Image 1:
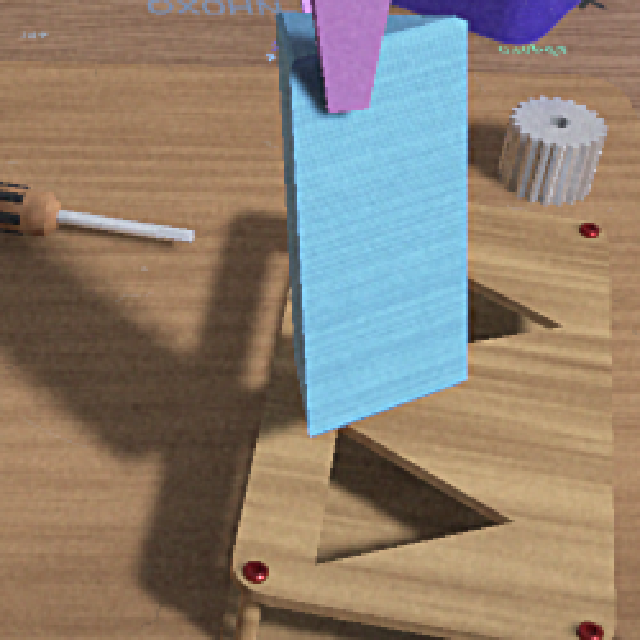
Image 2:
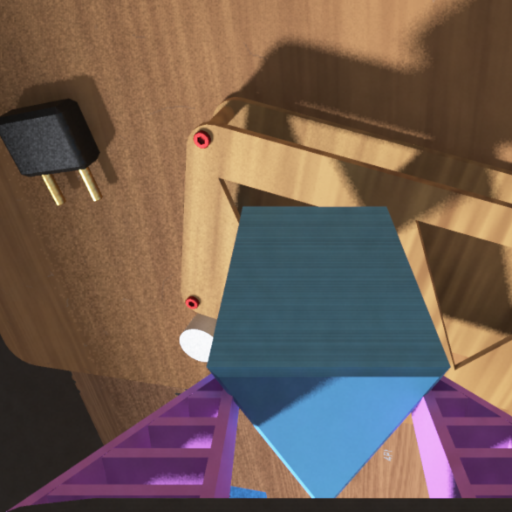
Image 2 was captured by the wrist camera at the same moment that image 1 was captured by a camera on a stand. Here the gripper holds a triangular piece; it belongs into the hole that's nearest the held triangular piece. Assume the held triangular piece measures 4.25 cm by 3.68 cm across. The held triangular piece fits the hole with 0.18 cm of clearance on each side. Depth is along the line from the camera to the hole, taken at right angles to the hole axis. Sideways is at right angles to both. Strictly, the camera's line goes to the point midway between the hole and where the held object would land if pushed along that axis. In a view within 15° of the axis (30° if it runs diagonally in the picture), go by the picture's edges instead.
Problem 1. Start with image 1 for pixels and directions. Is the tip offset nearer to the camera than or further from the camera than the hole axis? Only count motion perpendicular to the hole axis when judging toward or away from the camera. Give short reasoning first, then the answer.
Image 1: tip at (356, 393), hole at (389, 499)
Image 2: tip at (313, 243), hole at (280, 232)
Let g be the gap along the axis, d the offset away from image 1's camera, and s the offset to the right in image 1
s ≈ -12.2 mm
In image 1 it looks 21.6 mm out along the axis: 0.73 g + 0.68 d + 0.01 s = 21.6
In image 2 it looks 10.6 mm across the axis (right is positive): 0.98 d + 0.21 s = 10.6
Solving: g = 17.2 mm, d = 13.4 mm
Answer: further
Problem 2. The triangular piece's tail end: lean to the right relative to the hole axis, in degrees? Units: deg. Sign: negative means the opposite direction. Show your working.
Tip at (356, 393)
50 mm back along its center line: (348, 179)
If it were straight, that would be at (394, 206)
The difference has a component of 51.7 px to the left
At about 4.88 px/mm, that's 51.7 / 4.88 = 10.6 mm
Its tail end leans asin(10.6 / 50) = 12° that way, so its tip points to the right
Answer: -12
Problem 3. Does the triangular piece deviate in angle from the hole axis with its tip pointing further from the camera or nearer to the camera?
nearer
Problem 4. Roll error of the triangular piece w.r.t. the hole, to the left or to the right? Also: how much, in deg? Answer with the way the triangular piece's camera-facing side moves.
right, 11°
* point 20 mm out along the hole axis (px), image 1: (404, 433)
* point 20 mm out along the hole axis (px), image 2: (263, 264)
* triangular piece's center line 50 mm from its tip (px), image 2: (320, 331)
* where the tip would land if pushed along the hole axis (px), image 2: (325, 215)
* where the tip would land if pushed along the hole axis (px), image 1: (344, 450)
